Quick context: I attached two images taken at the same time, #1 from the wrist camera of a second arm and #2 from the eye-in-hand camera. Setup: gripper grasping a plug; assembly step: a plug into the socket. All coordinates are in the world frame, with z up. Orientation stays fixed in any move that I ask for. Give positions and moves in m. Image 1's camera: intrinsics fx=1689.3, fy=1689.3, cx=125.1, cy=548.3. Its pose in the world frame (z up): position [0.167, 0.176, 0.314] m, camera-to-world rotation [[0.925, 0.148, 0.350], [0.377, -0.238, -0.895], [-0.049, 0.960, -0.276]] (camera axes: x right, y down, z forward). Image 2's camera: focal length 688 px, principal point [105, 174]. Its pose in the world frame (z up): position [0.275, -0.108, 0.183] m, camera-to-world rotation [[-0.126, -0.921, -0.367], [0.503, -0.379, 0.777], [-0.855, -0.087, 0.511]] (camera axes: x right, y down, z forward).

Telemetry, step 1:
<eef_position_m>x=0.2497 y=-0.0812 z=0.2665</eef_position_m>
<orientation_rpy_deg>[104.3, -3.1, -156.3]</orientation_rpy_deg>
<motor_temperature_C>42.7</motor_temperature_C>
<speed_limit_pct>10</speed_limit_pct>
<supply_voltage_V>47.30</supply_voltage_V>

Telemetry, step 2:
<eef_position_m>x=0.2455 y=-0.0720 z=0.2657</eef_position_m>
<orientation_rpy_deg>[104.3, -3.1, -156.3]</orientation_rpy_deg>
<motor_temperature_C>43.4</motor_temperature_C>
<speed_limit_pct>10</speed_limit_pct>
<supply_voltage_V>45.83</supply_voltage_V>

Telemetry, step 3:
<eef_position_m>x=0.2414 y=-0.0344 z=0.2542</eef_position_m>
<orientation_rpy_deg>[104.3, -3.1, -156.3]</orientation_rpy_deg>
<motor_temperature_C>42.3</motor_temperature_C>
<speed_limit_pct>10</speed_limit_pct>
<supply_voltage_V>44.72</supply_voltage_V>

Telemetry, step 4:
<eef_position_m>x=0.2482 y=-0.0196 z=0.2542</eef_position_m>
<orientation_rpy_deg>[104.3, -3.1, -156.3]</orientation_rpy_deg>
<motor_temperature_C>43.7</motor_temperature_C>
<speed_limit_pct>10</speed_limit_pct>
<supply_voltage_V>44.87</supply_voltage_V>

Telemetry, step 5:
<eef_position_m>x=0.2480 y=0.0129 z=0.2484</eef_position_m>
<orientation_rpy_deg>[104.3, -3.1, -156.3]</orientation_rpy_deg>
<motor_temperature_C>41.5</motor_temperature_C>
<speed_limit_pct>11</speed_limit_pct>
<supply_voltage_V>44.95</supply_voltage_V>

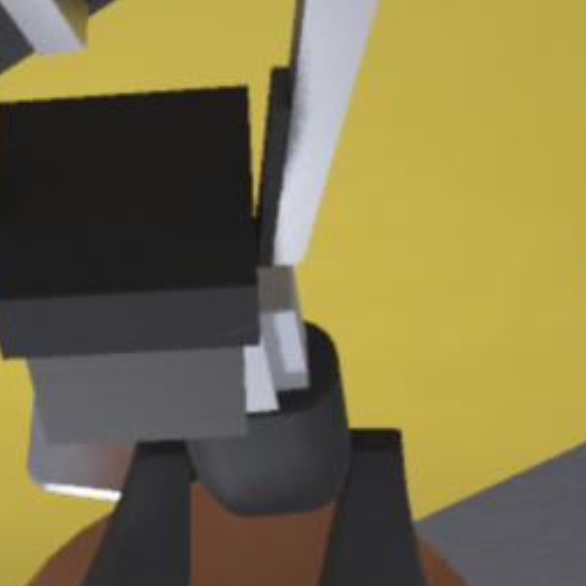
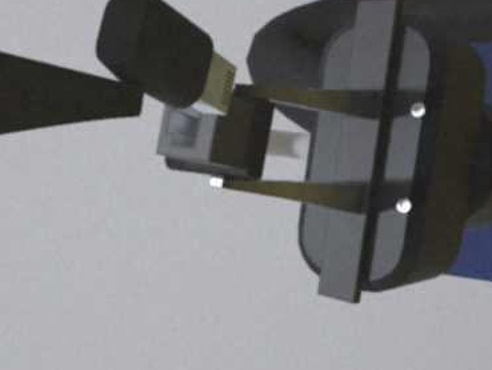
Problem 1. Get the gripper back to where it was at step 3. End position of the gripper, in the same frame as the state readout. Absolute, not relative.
x=0.2414 y=-0.0344 z=0.2542
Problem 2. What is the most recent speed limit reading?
11%
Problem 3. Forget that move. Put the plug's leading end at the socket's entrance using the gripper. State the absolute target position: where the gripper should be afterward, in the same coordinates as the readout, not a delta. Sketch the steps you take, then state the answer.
Now at x=0.2480 y=0.0129 z=0.2484
Move by x=-0.0096 y=0.0029 z=0.0108
x: 0.2480 - 0.0096 = 0.2384
y: 0.0129 + 0.0029 = 0.0158
z: 0.2484 + 0.0108 = 0.2592
Answer: x=0.2384 y=0.0158 z=0.2592
